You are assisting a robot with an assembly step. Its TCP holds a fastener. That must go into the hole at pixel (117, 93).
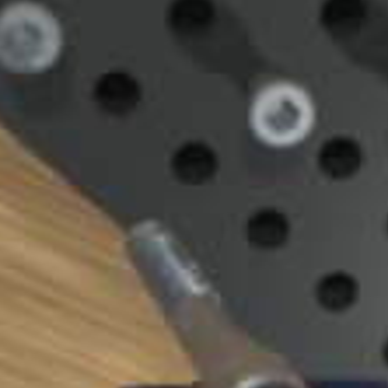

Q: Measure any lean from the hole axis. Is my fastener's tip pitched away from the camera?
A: No.
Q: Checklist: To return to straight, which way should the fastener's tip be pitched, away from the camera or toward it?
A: The tip should be pitched 2.0° away from the camera.
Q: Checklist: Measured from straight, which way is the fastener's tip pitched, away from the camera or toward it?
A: The tip is pitched 2.0° toward the camera.
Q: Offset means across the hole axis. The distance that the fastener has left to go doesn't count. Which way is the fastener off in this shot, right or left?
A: It's off to the right.
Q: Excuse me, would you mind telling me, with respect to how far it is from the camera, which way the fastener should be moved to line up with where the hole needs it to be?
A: Nearer the camera
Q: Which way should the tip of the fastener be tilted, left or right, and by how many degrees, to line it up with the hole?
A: Right, 14.3 degrees
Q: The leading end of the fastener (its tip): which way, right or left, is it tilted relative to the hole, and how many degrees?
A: Left, 14.3°
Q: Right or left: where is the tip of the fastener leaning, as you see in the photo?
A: left
